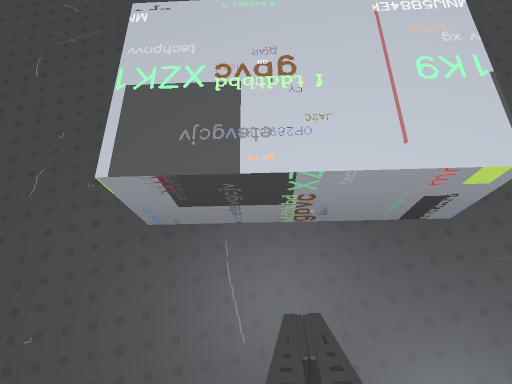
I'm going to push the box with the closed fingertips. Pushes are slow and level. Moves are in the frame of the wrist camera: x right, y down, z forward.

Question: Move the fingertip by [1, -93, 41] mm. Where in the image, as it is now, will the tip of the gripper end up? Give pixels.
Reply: [292, 86]

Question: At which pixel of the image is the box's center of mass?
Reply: [295, 113]

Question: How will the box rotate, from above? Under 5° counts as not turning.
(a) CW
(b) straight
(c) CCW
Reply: b

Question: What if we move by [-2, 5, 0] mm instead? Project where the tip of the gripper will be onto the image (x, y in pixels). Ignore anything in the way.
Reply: [296, 344]

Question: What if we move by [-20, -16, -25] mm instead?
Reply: [235, 309]

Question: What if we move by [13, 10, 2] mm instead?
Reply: [339, 357]
